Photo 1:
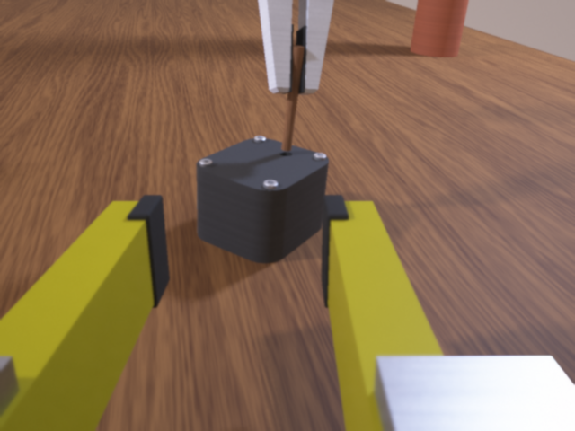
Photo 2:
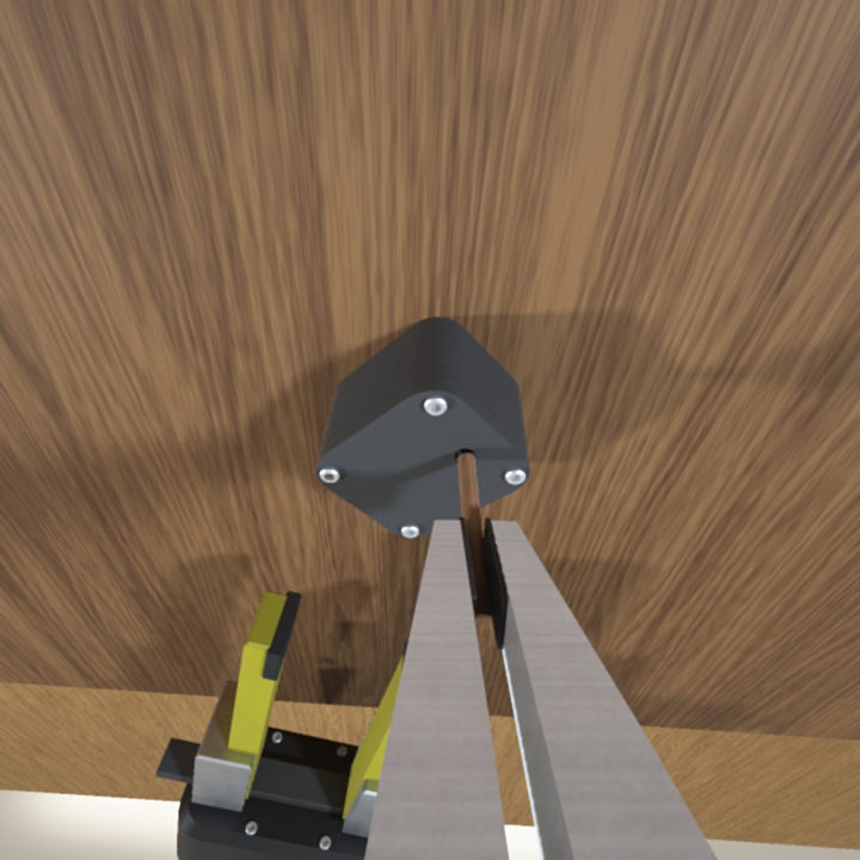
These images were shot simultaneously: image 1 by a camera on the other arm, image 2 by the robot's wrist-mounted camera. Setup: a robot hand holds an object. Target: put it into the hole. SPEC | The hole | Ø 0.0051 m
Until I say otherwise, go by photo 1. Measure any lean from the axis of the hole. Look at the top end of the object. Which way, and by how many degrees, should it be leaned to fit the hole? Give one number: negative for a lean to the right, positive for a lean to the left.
+3°
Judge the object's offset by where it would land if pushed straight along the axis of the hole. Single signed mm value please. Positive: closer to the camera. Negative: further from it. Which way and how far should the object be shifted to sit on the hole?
0.8
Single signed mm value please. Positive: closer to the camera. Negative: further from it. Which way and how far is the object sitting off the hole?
-0.8
